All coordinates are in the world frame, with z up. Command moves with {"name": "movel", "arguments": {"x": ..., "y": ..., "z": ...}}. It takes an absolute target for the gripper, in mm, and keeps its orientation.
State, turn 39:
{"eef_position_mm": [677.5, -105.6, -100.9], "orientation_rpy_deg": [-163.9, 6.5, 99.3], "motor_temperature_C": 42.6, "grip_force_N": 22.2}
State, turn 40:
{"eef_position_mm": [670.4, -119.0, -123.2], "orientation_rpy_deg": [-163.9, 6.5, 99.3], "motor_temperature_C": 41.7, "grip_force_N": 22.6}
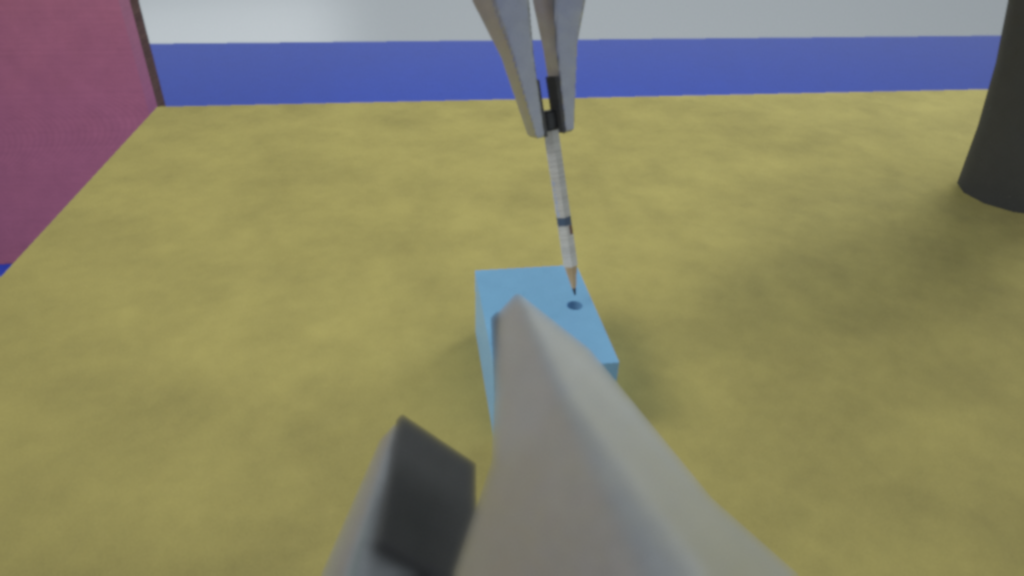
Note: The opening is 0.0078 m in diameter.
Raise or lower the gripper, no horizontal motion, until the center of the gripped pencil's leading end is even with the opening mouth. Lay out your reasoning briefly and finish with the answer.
Now at [670.4, -119.0, -123.2]
Move by [0.0, 0.0, -5.6]
x: 670.4 + 0.0 = 670.4
y: -119.0 + 0.0 = -119.0
z: -123.2 - 5.6 = -128.8
=> {"name": "movel", "arguments": {"x": 670.4, "y": -119.0, "z": -128.8}}
